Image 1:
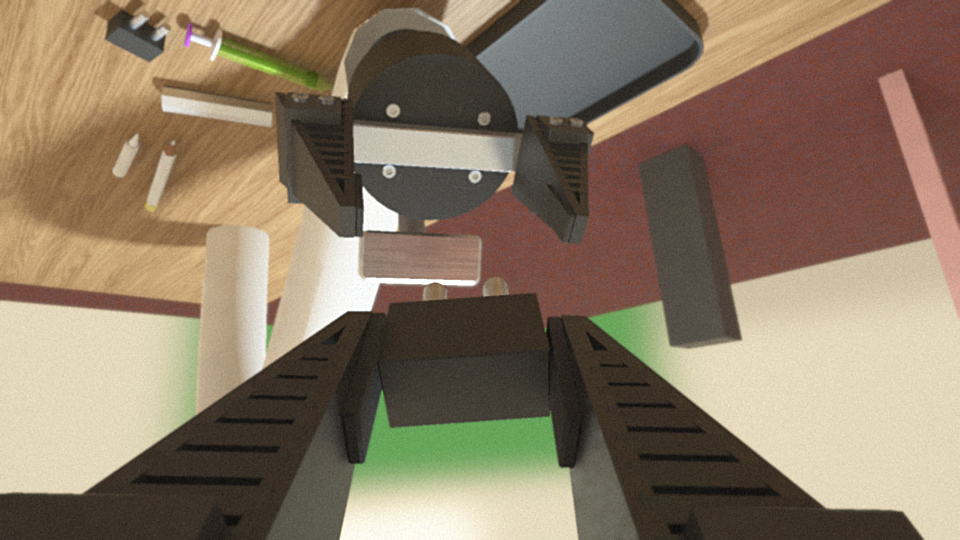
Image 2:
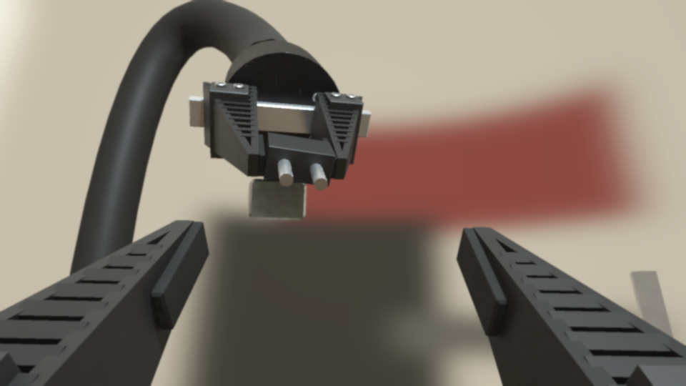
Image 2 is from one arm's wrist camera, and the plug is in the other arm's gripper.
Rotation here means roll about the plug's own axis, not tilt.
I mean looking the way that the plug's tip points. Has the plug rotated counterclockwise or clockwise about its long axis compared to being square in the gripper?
Counterclockwise
